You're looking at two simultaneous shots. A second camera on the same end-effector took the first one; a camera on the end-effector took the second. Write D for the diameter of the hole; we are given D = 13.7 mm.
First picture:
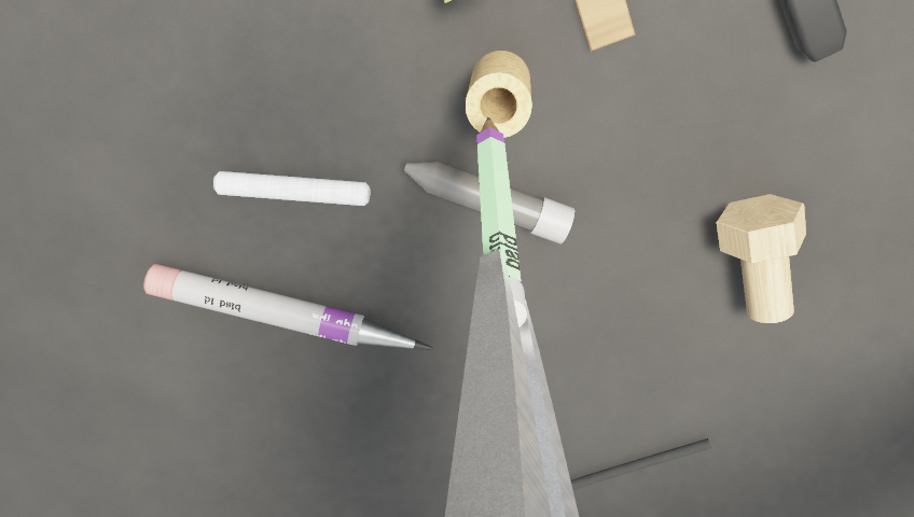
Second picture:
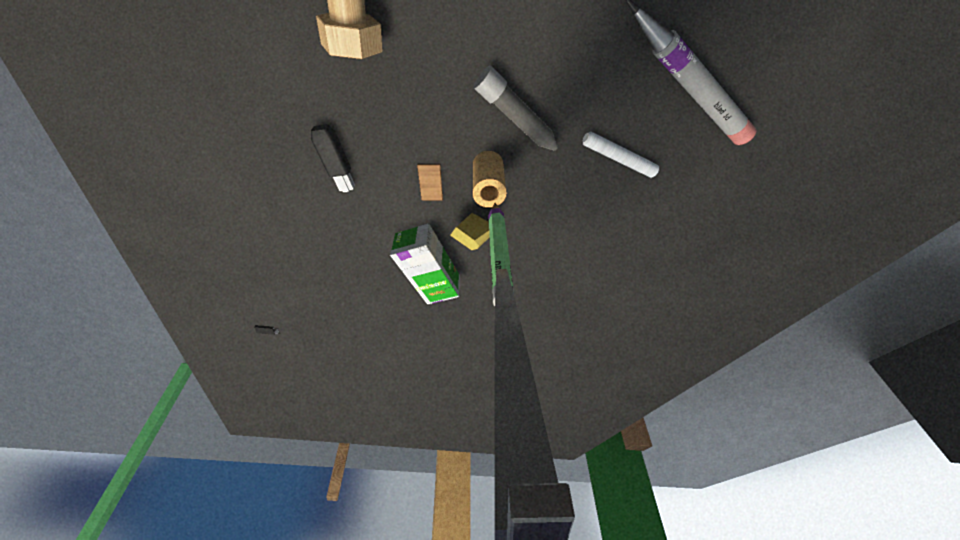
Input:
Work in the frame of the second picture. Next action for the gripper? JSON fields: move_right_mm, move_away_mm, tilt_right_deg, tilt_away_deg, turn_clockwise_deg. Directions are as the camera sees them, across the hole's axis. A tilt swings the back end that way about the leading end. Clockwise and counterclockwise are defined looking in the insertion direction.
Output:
{"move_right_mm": -3.6, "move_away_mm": -0.2, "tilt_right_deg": 0, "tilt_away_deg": 11, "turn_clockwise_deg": 0}
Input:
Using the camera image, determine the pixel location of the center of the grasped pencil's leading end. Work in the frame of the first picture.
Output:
[488, 118]
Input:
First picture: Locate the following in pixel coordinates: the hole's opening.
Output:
[498, 106]
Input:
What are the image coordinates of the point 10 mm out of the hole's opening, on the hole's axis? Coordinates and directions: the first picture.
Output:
[497, 113]
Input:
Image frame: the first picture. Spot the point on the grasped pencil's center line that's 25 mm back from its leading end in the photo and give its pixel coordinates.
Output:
[491, 152]
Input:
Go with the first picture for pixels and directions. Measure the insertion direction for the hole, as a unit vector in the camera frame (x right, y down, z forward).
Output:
[0.07, -0.45, 0.89]
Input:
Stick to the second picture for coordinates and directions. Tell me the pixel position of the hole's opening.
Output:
[489, 193]
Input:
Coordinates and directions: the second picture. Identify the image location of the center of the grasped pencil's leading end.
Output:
[495, 202]
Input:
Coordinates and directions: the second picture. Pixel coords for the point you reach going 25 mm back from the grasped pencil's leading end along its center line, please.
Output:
[496, 219]
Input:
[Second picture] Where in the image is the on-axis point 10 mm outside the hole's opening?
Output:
[490, 201]
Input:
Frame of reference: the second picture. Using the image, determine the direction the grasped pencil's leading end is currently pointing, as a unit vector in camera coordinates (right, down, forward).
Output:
[-0.01, -0.60, 0.80]
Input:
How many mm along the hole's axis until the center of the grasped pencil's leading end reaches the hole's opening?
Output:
11.4 mm
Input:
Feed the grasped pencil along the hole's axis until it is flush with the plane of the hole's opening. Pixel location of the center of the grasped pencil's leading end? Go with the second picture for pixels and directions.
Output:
[494, 193]
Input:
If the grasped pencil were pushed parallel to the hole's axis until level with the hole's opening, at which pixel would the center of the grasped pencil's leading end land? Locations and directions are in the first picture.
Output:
[489, 109]
